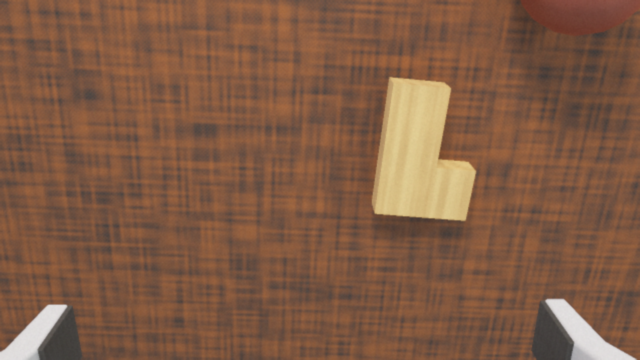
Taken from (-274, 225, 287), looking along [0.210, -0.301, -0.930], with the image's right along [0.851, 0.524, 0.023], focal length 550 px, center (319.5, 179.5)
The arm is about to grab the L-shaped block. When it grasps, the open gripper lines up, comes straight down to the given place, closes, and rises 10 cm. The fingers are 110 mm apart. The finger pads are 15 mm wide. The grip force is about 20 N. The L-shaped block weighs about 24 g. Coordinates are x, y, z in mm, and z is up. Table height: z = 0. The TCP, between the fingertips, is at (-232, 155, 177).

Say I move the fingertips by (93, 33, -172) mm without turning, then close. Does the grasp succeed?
No.

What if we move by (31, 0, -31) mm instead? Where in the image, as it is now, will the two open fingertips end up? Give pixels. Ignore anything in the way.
(213, 310) and (572, 306)

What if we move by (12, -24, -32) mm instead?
(125, 338) and (477, 334)
